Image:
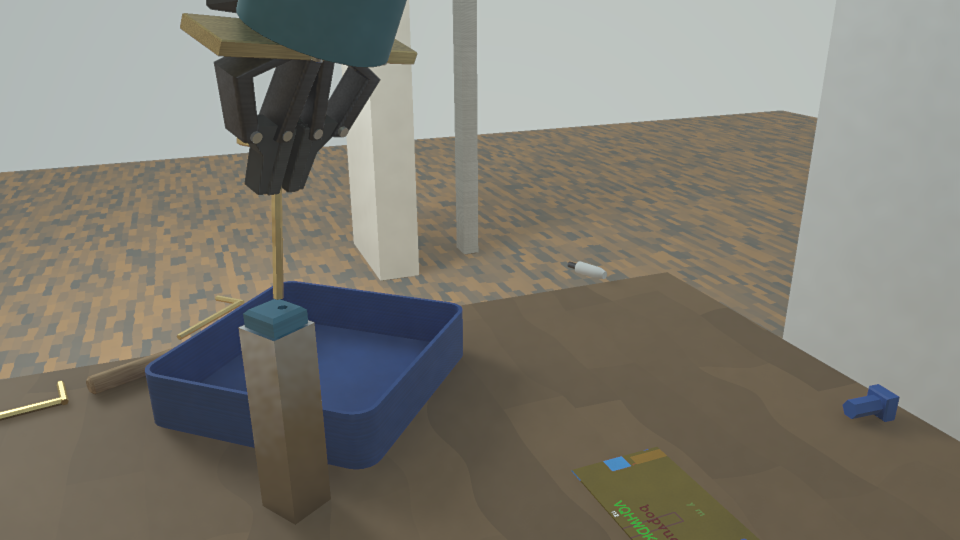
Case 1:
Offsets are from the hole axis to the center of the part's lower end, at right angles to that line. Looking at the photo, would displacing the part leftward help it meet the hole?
No
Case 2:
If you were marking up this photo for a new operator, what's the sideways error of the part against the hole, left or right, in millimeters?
Left, 1.2 mm
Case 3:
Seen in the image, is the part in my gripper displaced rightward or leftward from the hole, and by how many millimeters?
Leftward, 1.2 mm
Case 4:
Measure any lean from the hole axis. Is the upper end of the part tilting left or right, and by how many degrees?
Right, 5 degrees
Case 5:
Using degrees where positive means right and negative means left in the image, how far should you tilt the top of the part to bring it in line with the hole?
-5°
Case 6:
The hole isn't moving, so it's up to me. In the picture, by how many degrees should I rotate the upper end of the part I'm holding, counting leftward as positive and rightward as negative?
5°
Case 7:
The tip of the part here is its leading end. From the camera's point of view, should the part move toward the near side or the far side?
Toward the near side.
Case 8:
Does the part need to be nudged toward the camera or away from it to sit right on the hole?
Toward it
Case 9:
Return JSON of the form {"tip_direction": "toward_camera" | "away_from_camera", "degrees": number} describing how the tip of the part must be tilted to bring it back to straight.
{"tip_direction": "away_from_camera", "degrees": 4}
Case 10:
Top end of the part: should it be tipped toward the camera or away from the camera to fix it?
toward
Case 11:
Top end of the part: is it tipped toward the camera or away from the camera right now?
away
